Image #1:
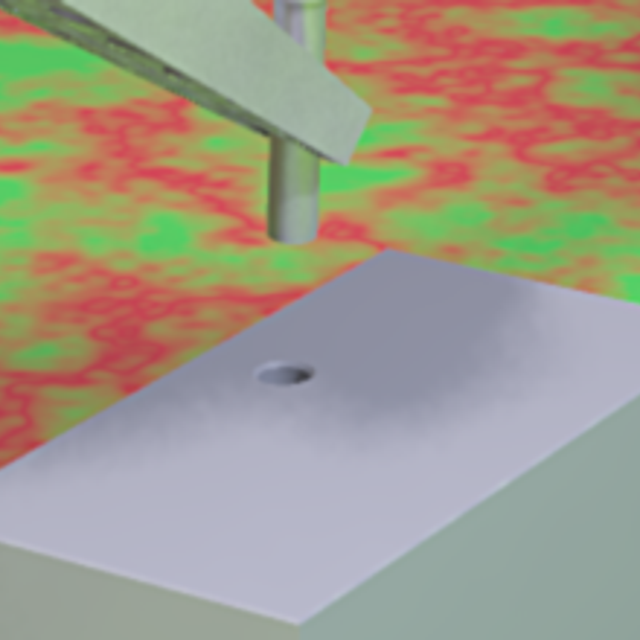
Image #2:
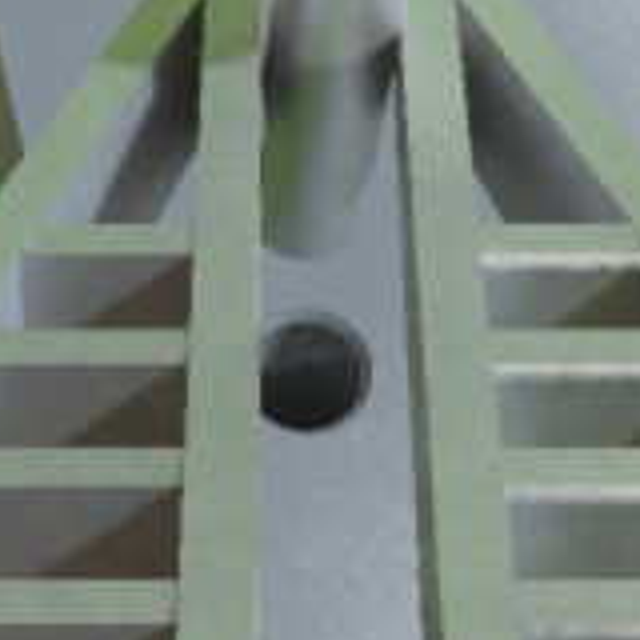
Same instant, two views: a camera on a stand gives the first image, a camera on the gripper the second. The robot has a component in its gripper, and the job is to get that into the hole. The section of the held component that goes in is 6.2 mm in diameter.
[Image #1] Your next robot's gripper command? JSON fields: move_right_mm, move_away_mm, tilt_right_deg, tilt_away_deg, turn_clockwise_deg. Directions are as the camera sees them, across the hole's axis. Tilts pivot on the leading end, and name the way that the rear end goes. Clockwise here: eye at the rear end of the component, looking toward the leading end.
{"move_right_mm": -1.2, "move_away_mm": -1.1, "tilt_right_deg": -3, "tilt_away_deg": 3, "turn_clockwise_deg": 0}
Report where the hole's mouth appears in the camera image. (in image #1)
x=284, y=372
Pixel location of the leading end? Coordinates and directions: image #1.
x=291, y=233
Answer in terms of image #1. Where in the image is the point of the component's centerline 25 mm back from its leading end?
x=299, y=33
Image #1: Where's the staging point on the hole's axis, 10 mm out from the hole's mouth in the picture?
x=282, y=295
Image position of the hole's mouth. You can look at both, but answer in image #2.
x=303, y=372
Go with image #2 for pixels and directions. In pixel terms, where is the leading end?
x=304, y=205
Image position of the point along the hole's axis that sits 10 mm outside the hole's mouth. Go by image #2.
x=304, y=295
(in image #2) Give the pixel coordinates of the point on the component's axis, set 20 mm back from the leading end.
x=337, y=17
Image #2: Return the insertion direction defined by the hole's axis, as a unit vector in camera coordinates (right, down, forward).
[0.00, 0.50, 0.87]
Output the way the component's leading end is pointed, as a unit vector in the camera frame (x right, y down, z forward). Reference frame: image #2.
[-0.07, 0.50, 0.86]
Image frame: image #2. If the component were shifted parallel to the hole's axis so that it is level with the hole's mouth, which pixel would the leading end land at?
x=303, y=343
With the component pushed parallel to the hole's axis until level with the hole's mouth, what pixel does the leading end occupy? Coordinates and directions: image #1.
x=294, y=369
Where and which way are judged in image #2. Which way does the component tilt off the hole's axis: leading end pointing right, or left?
Left
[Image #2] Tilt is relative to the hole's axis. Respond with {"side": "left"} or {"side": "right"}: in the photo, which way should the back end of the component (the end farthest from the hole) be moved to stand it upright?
{"side": "left"}
